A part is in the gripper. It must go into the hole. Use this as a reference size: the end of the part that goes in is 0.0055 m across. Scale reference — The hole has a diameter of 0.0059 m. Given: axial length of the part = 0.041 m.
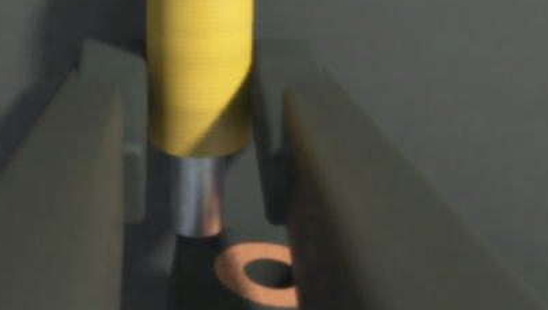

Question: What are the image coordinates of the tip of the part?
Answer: (197, 230)
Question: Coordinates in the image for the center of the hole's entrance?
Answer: (272, 273)
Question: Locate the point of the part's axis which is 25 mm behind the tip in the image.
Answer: (199, 6)
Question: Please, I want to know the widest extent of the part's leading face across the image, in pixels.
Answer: 36 px
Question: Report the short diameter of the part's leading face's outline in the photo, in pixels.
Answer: 18 px
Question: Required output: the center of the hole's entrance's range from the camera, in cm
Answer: 13.1 cm
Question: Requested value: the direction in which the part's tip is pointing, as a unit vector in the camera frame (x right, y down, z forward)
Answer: [0.00, 0.95, 0.32]
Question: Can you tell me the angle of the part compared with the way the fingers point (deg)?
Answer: 90 degrees
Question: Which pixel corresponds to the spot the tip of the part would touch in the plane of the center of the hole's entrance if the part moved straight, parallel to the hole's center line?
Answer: (197, 234)
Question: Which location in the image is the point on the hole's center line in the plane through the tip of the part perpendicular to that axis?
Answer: (272, 270)
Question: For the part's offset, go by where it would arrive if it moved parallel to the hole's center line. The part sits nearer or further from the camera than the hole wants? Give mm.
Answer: Further, 5 mm.
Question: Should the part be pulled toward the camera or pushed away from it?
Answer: pulled
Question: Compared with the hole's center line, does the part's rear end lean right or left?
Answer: left
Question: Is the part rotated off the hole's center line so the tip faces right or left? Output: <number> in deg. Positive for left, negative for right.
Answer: -7
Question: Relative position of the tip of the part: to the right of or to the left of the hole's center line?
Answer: left
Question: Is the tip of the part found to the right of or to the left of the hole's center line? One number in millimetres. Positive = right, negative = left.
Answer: -8
